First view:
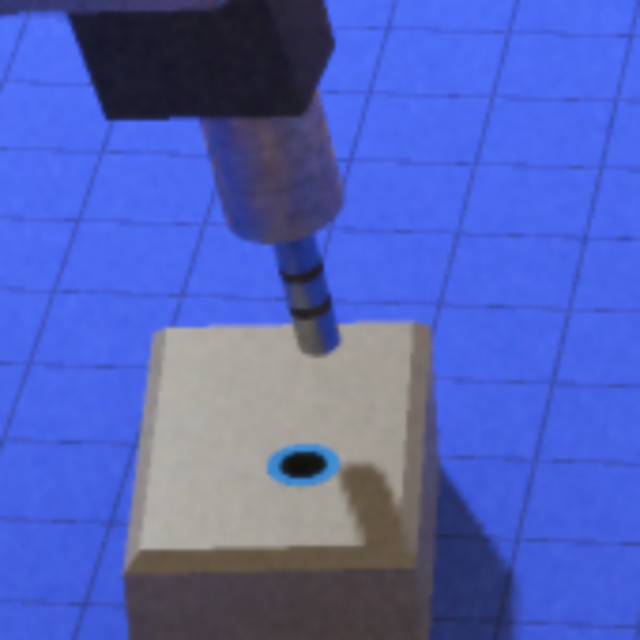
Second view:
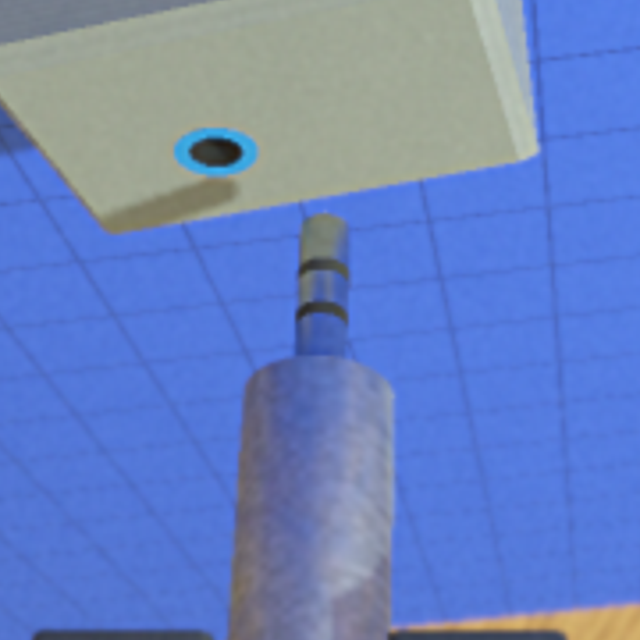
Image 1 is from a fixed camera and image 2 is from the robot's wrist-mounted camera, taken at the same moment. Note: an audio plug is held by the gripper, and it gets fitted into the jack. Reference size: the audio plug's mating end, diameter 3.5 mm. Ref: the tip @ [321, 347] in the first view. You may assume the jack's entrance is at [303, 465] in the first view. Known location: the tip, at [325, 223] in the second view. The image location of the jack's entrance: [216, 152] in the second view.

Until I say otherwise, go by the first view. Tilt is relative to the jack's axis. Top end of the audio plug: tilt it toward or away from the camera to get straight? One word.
away

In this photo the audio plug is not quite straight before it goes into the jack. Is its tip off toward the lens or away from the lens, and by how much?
Away from the lens, 1.6°

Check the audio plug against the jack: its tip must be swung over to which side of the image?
Left

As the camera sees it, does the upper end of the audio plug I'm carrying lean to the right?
No

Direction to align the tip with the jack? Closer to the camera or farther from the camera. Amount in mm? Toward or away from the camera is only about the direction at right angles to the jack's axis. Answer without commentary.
7 mm closer
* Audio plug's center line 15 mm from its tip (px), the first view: [282, 197]
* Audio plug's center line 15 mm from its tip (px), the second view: [318, 410]
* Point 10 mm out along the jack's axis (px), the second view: [219, 277]
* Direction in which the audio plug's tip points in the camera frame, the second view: [0.00, -0.88, 0.47]
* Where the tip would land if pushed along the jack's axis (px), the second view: [321, 144]
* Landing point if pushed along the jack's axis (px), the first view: [326, 413]

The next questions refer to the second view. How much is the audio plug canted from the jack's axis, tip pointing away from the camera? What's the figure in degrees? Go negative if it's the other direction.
7.1

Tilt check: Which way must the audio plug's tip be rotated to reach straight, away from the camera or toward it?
The tip must be rotated 7.1° toward the camera.
